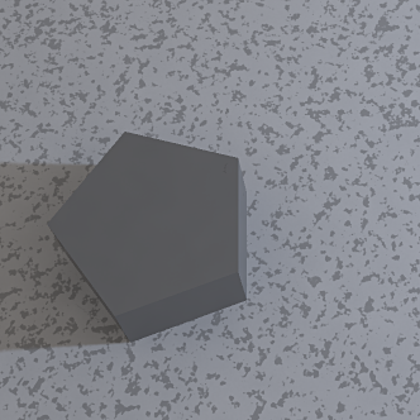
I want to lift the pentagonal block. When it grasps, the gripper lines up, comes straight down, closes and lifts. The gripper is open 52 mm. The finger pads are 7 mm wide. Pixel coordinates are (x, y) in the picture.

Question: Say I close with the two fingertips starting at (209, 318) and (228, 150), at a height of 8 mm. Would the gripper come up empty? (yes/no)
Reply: no
